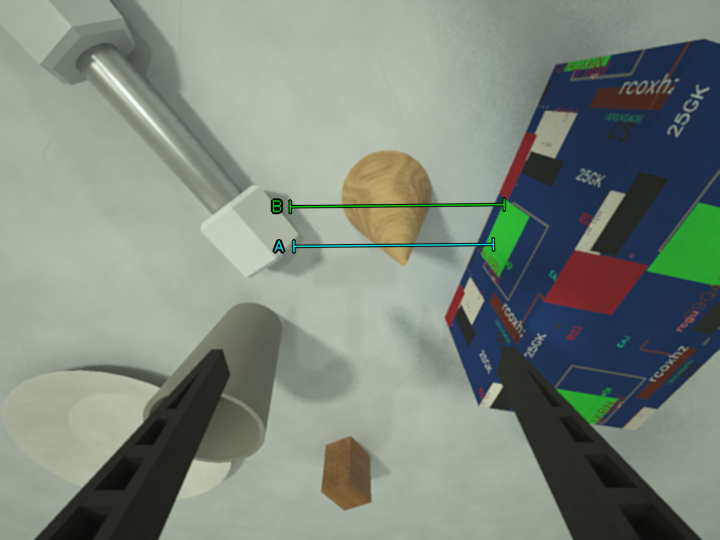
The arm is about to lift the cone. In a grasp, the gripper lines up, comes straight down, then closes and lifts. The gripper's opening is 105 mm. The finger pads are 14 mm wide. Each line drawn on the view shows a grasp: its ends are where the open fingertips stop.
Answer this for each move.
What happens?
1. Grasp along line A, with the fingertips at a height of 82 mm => It's held firmly, and lifts cleanly.
